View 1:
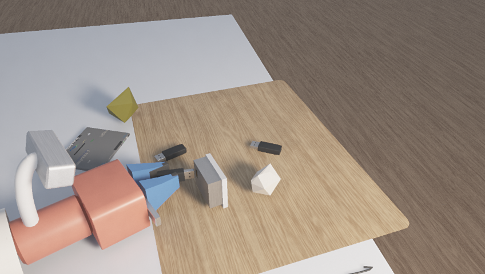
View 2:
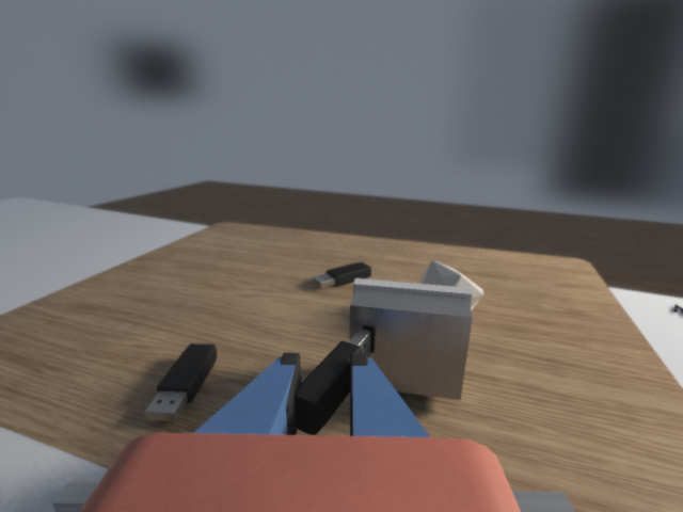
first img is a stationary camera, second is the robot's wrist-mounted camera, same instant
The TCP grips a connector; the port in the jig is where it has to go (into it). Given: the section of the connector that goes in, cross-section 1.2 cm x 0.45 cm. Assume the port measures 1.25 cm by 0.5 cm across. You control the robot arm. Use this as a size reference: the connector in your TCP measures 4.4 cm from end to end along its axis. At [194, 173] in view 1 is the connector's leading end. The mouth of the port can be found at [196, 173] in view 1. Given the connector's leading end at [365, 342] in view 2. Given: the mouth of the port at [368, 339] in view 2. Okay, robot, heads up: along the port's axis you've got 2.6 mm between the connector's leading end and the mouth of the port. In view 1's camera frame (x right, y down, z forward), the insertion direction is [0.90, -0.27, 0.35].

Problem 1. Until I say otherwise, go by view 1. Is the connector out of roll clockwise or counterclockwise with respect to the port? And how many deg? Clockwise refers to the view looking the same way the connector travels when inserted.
0°
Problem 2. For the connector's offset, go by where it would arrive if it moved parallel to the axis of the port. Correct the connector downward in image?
Yes
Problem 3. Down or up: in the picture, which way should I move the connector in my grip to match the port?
down
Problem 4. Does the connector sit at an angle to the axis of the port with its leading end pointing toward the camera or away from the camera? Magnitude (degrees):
Toward, 13°
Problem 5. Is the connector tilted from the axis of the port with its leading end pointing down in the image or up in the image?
Down
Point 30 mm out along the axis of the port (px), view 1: [172, 180]
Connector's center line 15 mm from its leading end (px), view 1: [181, 174]
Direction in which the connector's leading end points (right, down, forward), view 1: [0.99, -0.10, 0.11]
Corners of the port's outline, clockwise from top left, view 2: [362, 325], [375, 327], [374, 353], [362, 351]
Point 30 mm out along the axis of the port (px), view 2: [356, 389]
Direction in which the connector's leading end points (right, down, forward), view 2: [0.49, -0.33, 0.81]
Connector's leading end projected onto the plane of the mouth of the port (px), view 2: [366, 338]
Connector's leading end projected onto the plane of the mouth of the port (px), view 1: [196, 172]
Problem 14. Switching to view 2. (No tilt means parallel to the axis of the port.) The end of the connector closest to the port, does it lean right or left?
It leans right.
